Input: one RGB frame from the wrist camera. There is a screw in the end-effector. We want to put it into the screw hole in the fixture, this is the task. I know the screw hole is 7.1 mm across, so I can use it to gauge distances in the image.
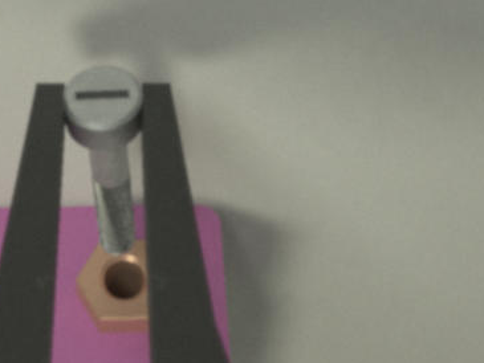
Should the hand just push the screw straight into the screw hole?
No. Tilt the screw's rear end 4.2° right and 3.5° closer to the camera, pivoting on its tip. Shift the screw 1.3 mm right and 1.1 mm farther from the camera. Then guide it straight in.
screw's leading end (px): (117, 239)
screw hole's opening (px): (124, 277)
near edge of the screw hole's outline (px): (123, 297)
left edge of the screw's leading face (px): (100, 240)
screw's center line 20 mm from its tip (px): (110, 169)
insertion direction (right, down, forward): [-0.04, 0.69, 0.72]
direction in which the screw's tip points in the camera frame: [0.03, 0.74, 0.67]
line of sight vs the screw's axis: 31.3°
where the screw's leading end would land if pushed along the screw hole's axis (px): (116, 283)
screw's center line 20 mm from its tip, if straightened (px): (119, 176)
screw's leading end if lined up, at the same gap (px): (126, 233)
